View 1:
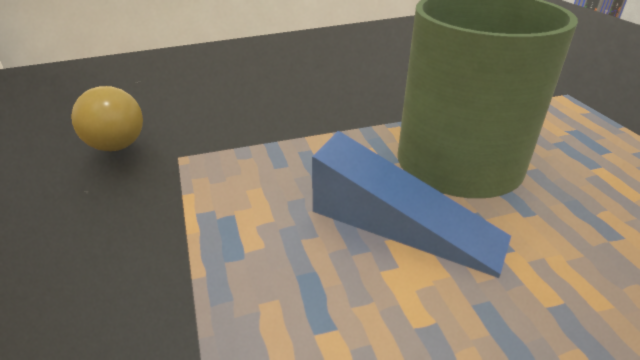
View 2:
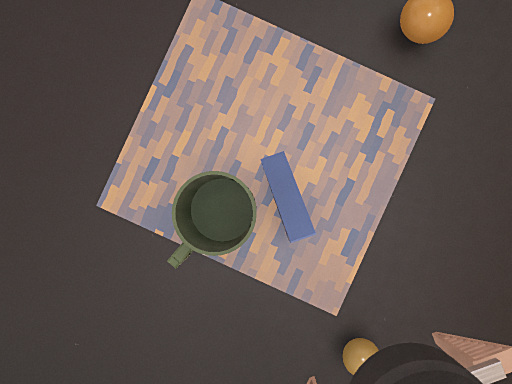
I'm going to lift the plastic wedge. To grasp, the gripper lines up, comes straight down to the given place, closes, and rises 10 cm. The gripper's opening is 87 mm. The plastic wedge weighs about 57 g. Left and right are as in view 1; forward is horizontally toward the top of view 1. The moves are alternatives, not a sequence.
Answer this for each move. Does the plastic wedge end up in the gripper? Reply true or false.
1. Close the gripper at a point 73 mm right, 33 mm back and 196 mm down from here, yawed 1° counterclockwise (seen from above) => true
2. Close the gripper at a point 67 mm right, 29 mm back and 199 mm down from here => true
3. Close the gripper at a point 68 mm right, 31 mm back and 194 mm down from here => true
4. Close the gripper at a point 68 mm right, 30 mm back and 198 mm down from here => true
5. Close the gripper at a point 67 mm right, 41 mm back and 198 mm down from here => true
